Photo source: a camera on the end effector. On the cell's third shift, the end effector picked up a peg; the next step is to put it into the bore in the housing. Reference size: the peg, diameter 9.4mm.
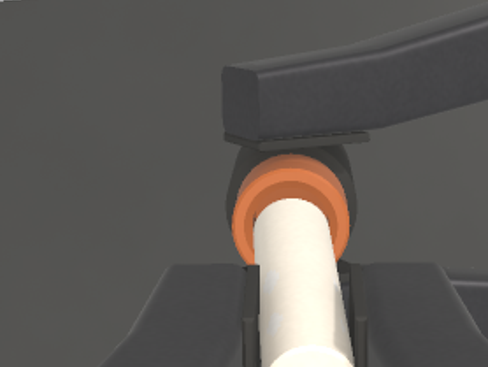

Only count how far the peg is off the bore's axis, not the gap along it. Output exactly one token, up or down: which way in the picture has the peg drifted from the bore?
up
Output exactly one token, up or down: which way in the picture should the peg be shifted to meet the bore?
down
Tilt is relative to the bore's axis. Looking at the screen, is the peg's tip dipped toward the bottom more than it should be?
No
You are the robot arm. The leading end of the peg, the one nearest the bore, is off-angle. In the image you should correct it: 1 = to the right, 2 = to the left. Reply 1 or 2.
1
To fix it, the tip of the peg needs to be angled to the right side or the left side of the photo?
It needs to be angled to the right side.
